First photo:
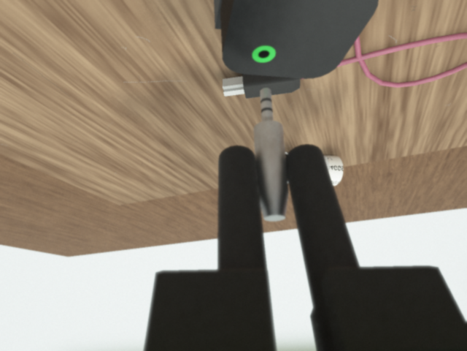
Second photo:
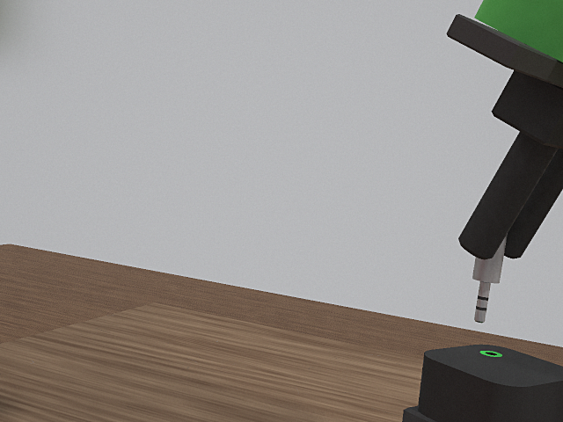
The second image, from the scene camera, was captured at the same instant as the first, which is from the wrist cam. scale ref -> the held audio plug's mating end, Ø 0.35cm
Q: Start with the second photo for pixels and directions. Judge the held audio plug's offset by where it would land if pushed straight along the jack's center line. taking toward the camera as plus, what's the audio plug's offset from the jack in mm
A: -2.3 mm
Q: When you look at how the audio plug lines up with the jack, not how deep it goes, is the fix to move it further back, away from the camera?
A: No
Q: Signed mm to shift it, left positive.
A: -5.0 mm
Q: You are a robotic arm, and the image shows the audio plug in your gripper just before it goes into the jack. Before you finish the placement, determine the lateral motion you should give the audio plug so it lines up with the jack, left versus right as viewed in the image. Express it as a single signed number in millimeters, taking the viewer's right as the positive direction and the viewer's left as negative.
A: +5.0 mm
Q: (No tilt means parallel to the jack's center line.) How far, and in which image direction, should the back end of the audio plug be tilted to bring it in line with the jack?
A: 2° to the left
